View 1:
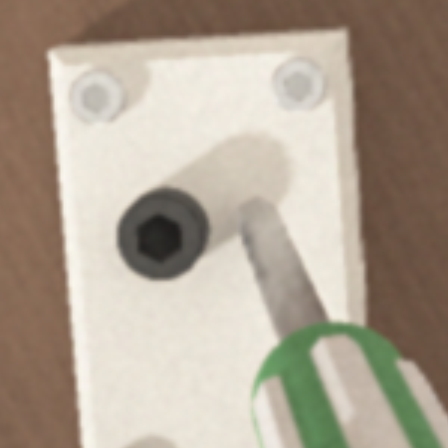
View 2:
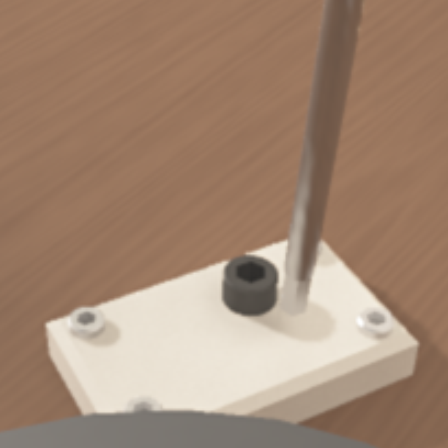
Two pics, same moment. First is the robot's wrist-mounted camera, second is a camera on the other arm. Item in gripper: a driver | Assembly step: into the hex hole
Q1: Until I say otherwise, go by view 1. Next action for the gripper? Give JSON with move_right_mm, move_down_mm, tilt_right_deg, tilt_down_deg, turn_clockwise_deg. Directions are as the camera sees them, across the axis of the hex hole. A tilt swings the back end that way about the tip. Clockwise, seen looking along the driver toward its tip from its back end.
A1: {"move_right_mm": -10.9, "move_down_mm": 2.5, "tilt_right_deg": -10, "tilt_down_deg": -3, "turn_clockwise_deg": -5}
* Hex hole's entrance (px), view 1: (159, 238)
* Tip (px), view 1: (256, 216)
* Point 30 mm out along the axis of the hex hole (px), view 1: (117, 287)
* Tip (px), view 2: (293, 305)
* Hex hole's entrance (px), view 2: (250, 272)
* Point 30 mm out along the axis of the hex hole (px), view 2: (257, 131)
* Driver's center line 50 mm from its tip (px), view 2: (330, 84)
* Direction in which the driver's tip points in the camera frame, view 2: [-0.04, 0.67, 0.74]
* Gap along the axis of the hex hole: 0.5 mm
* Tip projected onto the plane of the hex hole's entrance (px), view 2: (293, 307)
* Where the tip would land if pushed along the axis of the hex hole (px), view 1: (257, 216)
